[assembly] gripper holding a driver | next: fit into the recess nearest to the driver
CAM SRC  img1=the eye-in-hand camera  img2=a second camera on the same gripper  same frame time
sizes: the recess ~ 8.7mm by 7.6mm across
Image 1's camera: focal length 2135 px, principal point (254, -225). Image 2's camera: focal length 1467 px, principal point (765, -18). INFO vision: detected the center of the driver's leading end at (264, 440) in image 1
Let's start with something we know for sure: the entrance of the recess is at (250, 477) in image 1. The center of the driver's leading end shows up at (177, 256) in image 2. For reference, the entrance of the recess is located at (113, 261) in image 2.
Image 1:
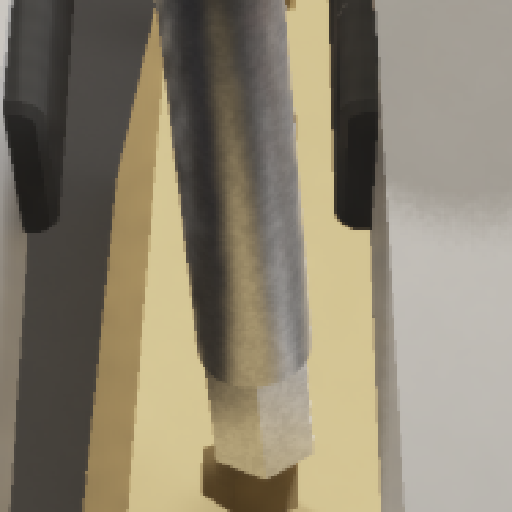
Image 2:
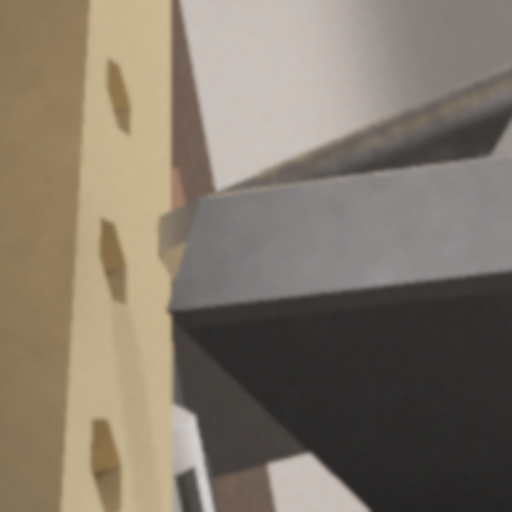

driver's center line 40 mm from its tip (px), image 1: (221, 12)
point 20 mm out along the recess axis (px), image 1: (305, 289)
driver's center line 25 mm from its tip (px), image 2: (432, 147)
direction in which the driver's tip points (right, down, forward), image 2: [-0.92, 0.39, 0.00]
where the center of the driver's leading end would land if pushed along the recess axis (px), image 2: (113, 270)
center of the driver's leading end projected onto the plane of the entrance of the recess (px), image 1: (249, 489)
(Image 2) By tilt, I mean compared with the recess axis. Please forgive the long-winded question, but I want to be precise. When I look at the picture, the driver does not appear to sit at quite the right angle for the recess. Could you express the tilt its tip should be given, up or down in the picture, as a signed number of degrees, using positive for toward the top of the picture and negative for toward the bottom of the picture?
+10.0°
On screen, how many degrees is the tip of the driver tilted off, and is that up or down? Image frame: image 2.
10.0°, down
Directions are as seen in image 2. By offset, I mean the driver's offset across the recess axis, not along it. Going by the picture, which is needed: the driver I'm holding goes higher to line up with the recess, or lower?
higher
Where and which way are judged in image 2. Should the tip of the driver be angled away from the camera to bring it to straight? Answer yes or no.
no
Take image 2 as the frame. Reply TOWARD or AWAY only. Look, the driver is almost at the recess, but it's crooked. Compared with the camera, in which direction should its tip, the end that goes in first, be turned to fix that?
TOWARD
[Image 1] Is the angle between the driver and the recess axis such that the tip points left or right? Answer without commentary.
right
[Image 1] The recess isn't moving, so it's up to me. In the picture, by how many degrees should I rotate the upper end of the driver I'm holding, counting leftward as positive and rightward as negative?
-15.3°
